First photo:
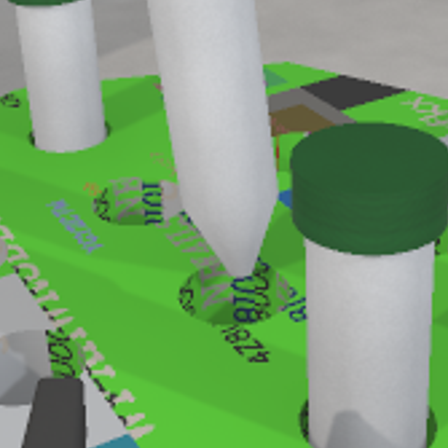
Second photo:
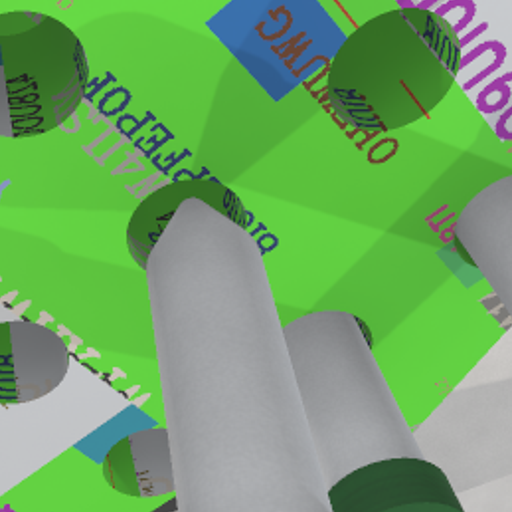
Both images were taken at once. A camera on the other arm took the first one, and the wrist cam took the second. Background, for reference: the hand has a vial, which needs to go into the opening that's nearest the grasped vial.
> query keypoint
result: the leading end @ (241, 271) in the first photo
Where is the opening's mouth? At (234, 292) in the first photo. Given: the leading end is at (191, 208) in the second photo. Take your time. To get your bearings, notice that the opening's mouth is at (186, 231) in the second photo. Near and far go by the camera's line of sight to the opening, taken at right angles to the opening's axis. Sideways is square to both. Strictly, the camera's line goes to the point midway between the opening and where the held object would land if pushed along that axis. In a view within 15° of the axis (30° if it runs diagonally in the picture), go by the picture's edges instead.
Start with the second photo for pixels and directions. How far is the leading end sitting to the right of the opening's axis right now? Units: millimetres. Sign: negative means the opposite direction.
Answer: 2.4
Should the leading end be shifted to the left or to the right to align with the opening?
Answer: Left
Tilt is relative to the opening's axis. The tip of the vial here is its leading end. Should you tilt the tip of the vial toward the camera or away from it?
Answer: toward
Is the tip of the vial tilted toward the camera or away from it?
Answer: away
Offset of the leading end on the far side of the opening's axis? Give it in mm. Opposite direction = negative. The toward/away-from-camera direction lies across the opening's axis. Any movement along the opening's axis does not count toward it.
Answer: -6.0
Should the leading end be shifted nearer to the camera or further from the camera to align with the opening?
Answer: Further
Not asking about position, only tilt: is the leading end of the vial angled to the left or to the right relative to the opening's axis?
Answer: Right
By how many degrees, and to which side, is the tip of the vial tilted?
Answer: 5° to the right
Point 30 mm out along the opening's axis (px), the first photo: (227, 174)
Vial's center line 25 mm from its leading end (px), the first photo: (226, 174)
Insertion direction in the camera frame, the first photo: [0.08, 0.89, 0.45]
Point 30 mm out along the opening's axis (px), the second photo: (218, 324)
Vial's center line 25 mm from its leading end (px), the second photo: (207, 285)
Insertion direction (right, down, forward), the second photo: [-0.09, -0.64, 0.77]
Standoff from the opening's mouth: 1.5 mm
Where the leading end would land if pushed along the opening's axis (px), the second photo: (190, 204)
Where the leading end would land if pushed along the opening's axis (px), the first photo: (241, 276)
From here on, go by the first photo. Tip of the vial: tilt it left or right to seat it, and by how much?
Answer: Left by 5°
